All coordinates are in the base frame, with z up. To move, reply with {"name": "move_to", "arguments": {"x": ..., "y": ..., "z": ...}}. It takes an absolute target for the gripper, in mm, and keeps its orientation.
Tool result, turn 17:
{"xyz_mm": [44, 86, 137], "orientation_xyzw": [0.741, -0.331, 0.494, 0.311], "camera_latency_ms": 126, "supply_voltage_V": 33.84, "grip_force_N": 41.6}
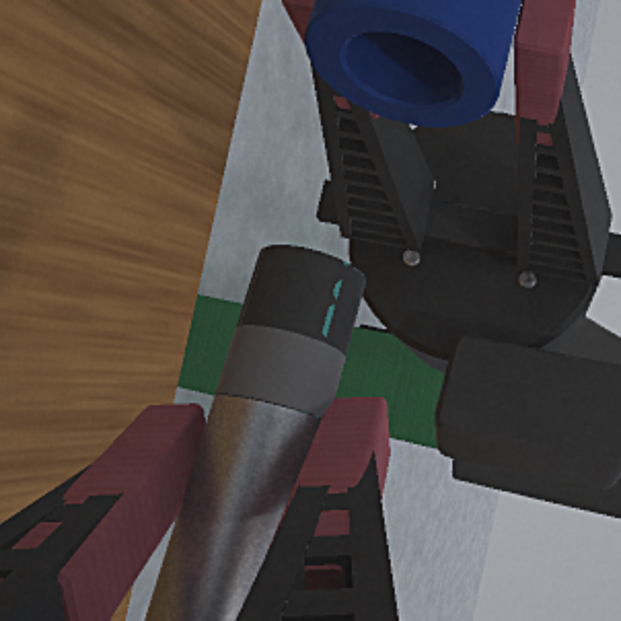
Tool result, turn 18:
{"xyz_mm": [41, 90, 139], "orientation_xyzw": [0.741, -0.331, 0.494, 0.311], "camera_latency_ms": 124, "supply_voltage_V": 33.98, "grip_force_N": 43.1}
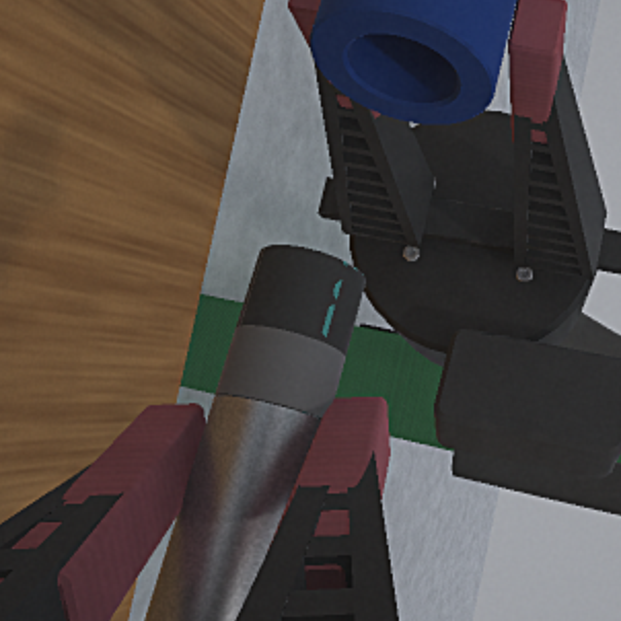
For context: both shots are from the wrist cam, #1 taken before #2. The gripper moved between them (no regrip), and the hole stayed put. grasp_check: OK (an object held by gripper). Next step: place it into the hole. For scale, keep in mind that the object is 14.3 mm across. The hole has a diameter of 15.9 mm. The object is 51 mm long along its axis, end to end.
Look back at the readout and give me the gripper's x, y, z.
[41, 90, 139]
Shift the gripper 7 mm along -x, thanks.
{"name": "move_to", "arguments": {"x": 34, "y": 90, "z": 139}}
